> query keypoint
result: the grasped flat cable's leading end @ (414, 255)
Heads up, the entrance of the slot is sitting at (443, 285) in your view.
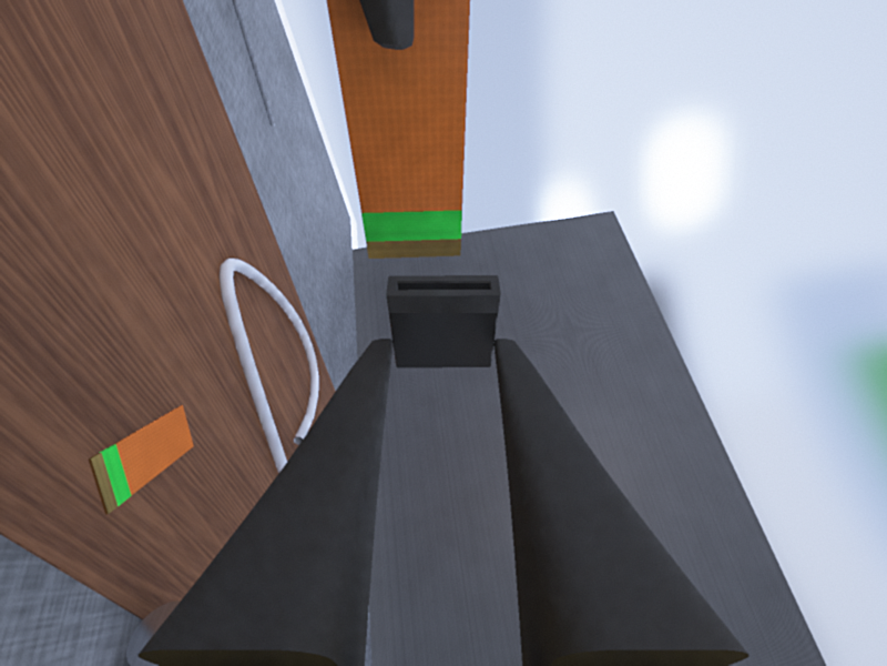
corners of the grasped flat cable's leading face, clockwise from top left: (369, 256), (460, 253), (460, 255), (368, 258)
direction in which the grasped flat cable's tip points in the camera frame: [0.00, 0.67, 0.74]
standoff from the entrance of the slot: 7.1 mm
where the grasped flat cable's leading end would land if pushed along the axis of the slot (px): (416, 283)
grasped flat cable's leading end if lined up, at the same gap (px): (443, 257)
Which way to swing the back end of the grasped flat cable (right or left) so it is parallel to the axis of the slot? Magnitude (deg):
0°
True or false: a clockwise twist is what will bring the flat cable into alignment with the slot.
True
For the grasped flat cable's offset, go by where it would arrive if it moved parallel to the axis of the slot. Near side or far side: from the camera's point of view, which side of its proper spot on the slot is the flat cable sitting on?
Far side
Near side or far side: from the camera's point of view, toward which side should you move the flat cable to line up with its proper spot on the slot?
Near side
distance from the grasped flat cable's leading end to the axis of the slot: 5.7 mm
